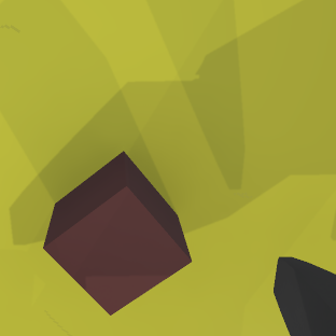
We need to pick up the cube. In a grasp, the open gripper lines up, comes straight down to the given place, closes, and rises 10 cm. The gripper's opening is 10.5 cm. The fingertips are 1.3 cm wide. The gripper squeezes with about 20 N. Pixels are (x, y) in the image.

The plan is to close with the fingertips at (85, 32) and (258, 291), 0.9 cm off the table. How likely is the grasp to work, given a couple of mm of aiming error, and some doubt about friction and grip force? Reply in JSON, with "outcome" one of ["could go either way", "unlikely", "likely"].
{"outcome": "could go either way"}
